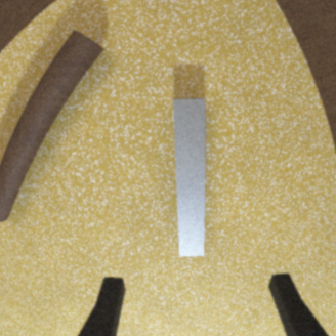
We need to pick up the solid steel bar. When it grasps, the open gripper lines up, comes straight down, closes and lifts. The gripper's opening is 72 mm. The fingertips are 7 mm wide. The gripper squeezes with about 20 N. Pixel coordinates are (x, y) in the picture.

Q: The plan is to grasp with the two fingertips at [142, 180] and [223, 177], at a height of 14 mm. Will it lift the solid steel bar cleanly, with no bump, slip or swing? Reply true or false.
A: true
